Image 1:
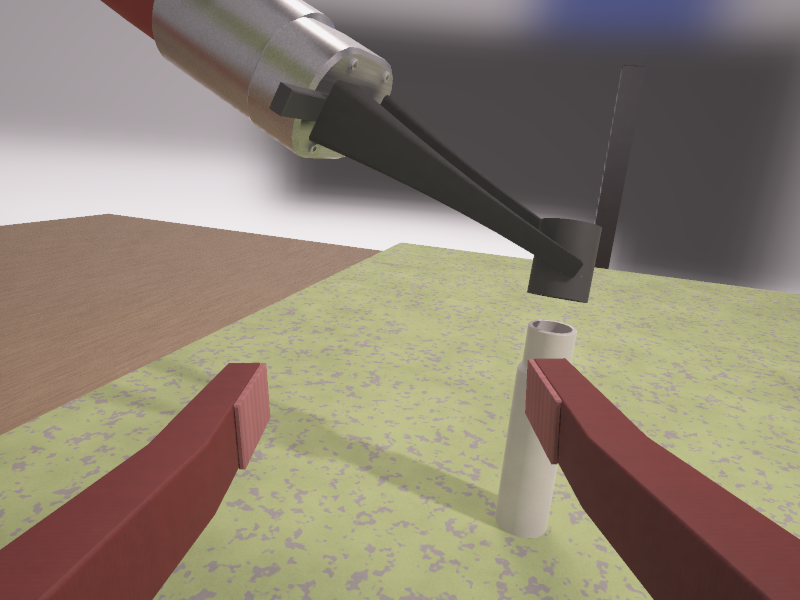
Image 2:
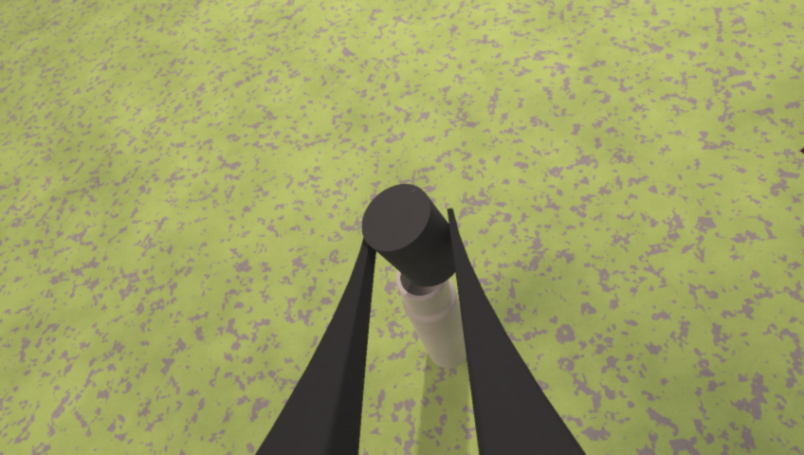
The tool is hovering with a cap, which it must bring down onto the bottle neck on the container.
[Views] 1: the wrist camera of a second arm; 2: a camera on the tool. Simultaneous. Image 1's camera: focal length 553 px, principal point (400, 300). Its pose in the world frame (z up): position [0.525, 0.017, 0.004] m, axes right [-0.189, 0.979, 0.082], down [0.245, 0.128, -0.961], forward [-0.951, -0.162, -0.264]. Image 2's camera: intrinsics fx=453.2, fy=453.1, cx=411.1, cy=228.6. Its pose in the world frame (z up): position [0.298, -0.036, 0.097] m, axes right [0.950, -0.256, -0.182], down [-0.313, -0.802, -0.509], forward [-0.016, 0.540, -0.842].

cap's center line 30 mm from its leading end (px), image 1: (570, 224)
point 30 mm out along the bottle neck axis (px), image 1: (563, 257)
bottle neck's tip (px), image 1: (552, 326)
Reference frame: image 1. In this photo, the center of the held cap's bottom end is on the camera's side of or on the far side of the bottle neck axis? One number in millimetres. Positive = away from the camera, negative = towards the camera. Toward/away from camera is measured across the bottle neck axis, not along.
-6.6
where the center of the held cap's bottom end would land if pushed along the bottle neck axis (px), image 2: (437, 272)
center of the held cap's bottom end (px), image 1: (556, 297)
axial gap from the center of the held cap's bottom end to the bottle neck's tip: 14.3 mm
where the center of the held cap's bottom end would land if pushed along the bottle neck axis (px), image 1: (551, 331)
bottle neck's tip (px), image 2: (420, 276)
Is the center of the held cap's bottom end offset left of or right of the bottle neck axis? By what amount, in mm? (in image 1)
left, 0.1 mm
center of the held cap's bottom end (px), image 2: (432, 256)
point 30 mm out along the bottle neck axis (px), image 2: (406, 238)
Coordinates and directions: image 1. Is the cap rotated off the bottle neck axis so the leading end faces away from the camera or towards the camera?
towards
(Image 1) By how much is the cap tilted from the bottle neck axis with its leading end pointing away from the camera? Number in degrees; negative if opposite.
-14.3
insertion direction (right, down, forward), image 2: [0.18, 0.51, 0.84]
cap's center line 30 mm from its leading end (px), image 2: (395, 216)
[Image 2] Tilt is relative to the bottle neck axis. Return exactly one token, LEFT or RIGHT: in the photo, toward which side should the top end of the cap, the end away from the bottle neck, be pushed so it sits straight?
RIGHT
